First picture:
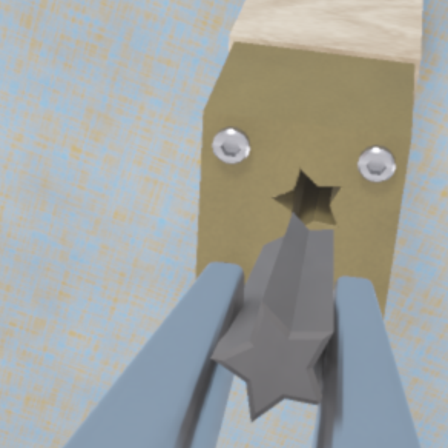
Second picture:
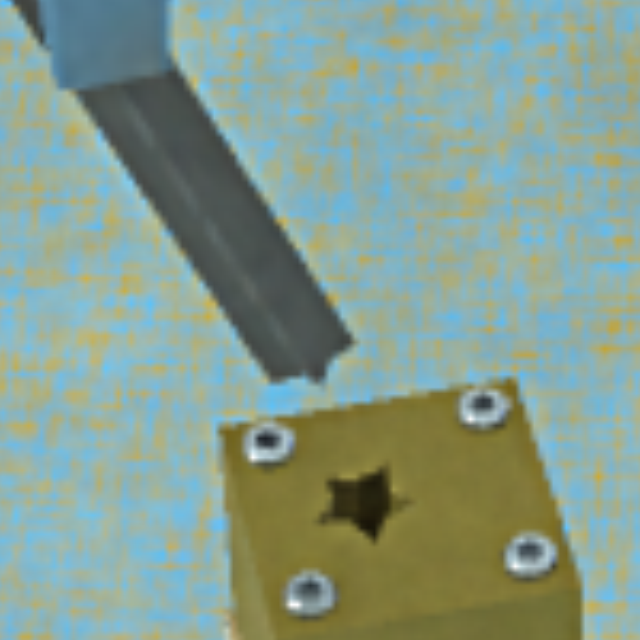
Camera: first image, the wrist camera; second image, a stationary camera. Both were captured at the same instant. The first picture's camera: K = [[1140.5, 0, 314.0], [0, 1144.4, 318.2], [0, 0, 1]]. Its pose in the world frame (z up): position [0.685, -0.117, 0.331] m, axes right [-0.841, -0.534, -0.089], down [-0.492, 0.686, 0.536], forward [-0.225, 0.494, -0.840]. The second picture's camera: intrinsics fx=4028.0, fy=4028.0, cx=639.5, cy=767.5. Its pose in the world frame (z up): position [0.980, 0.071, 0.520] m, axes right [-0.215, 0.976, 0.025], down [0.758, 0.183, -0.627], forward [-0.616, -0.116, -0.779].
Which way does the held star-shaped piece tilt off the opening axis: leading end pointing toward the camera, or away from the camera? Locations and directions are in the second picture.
away

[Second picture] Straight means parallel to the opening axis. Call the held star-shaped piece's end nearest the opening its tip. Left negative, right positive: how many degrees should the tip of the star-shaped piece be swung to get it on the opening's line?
-22°

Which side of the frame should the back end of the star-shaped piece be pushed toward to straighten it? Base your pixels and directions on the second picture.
Right
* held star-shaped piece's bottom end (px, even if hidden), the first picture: (301, 248)
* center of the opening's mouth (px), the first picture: (309, 203)
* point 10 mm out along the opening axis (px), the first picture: (303, 229)
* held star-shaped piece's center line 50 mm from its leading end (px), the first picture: (289, 303)
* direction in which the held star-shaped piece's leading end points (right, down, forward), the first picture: [0.02, -0.19, 0.98]
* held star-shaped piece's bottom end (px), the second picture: (313, 356)
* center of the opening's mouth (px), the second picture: (363, 501)
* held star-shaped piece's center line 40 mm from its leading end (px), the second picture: (168, 138)
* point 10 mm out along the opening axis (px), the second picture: (361, 446)
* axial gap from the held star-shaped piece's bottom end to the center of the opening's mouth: 26.3 mm
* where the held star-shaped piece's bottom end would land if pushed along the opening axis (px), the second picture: (320, 504)
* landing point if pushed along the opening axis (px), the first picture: (315, 177)

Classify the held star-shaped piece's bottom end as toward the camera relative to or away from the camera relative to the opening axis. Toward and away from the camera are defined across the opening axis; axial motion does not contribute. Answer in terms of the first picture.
toward
